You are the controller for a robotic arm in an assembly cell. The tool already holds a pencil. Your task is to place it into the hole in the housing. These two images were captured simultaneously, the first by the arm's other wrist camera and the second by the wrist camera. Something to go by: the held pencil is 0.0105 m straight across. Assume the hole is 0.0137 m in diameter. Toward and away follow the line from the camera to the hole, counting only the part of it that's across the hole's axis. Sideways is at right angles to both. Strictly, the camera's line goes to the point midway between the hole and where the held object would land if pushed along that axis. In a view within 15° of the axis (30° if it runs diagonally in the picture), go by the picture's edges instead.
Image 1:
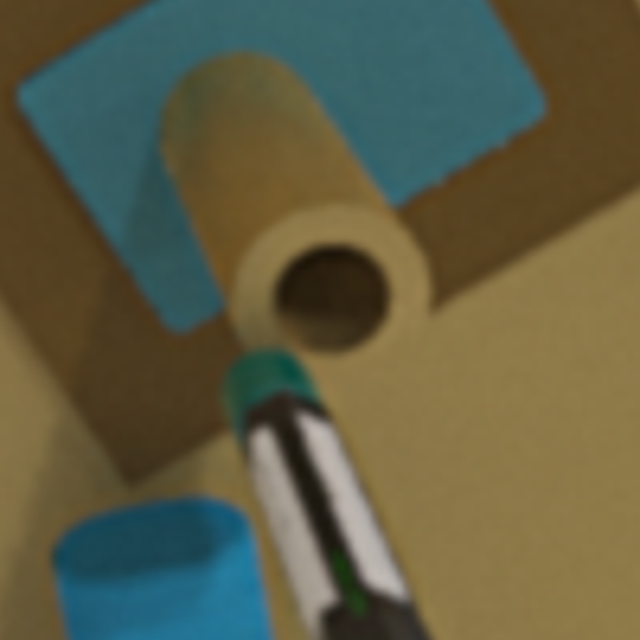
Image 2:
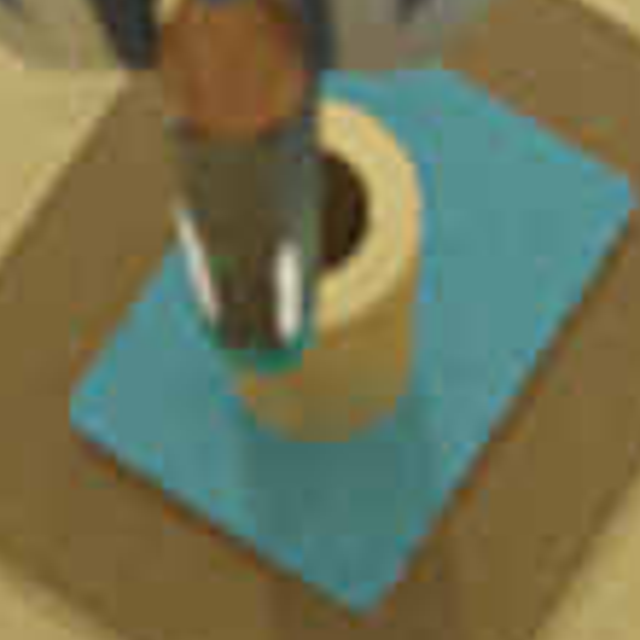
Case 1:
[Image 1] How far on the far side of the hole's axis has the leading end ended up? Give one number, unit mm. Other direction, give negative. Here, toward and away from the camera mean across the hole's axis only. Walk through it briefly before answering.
Image 1: leading end at x=265, y=386, hole at x=331, y=299
Image 2: leading end at x=260, y=320, hole at x=300, y=211
Let g be the gap along the axis, d the offset away from image 1's camera, and s the offset to the right in image 1
s ≈ -10.9 mm
In image 1 it looks 5.2 mm out along the axis: 0.4 g + 0.91 d + 0.04 s = 5.2
In image 2 it looks -9.4 mm out along the axis: 0.25 g - 0.72 d + 0.65 s = -9.4
Solving: g = 3.8 mm, d = 4.5 mm
Final answer: 4.5
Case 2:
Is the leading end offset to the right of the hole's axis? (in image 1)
no
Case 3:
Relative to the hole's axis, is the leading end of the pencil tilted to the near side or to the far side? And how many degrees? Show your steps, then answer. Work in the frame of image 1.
Leading end at x=265, y=386
30 mm back along its center line: x=319, y=517
If it were straight, that would be at x=316, y=504
The difference has a component of 14.0 px to the far side
At about 9.07 px/mm, that's 14.0 / 9.07 = 1.5 mm
Its tail end leans asin(1.5 / 30) = 3° that way, so its leading end points to the near side
Final answer: near side, 3 deg
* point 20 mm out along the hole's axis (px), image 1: x=368, y=367
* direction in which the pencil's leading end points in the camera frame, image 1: [-0.02, -0.32, 0.95]
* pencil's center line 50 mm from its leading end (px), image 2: x=246, y=202
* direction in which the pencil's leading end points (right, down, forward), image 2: [-0.03, 0.31, 0.95]
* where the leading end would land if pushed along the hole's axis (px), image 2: x=262, y=329
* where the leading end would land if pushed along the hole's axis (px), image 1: x=260, y=373
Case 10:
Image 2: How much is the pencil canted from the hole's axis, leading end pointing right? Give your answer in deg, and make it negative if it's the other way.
-2
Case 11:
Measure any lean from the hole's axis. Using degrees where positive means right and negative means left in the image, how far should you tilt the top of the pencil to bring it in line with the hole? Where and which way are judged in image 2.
-2°
